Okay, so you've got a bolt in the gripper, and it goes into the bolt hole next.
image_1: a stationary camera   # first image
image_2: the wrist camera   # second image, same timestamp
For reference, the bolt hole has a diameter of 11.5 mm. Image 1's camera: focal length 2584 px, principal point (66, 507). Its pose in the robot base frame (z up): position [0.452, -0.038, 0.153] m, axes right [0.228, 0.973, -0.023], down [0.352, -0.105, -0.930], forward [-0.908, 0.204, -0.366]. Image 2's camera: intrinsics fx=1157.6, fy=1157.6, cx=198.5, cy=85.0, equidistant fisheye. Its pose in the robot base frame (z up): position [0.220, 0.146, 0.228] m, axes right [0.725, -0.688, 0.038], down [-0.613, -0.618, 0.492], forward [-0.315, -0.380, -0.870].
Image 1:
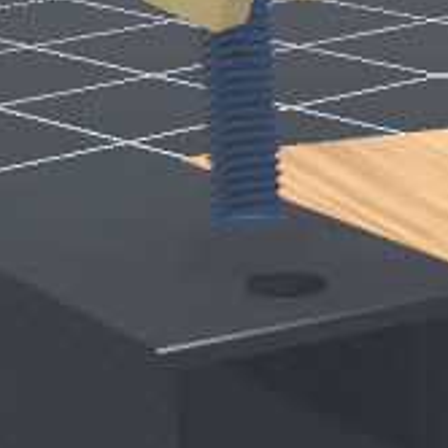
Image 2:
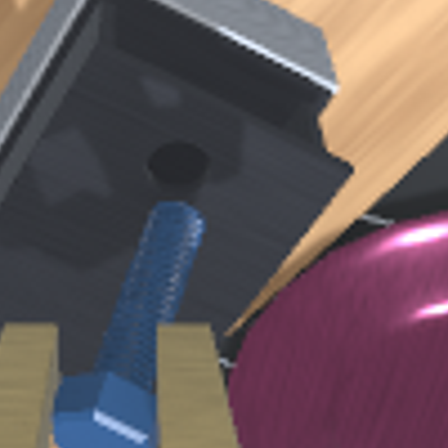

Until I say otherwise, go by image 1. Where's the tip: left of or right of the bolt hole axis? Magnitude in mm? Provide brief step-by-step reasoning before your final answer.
Tip at (248, 224), bolt hole at (285, 284)
Gap along the axis ≈ 7.3 mm
Pushed straight in, it lands at (247, 278)
Its miss has a component of 37.7 px left
Scale that way ≈ 7.69 px/mm
Offset = 37.7 / 7.69 = 4.9 mm
Answer: Left, 4.9 mm
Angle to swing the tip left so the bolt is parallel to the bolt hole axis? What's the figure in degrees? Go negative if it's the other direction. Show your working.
Tip at (248, 224)
20 mm back along its center line: (237, 70)
If it were straight, that would be at (248, 71)
The difference has a component of 11.4 px left
At about 7.8 px/mm, that's 11.4 / 7.8 = 1.5 mm
Its rear end leans asin(1.5 / 20) = 4° that way, so its tip points right
Answer: 4
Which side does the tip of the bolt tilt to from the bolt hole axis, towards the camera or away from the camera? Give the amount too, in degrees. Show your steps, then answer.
If it were straight, the bolt would be seen about 75° from end-on
It's seen about 95° from end-on
Its rear end leans 95 - 75 = 20° away from the camera, so its tip points towards the camera
Answer: Towards, 20°
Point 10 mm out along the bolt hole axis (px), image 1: (286, 209)
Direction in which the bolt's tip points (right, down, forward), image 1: [0.07, 1.00, 0.01]
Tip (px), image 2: (178, 218)
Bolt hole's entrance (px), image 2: (178, 168)
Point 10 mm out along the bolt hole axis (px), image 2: (180, 201)
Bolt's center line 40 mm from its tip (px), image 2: (111, 407)
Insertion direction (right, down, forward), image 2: [-0.04, -0.49, 0.87]
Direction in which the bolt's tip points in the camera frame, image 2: [0.24, -0.66, 0.71]
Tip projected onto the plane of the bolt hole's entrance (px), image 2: (177, 194)
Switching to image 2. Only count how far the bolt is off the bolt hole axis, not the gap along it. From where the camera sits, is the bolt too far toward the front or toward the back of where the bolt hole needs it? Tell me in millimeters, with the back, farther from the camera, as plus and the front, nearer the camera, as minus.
+5.6 mm
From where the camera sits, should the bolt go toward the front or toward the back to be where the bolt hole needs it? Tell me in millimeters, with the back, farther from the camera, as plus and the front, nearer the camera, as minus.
-5.6 mm
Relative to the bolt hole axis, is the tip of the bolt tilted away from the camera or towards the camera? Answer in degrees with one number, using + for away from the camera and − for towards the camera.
-13
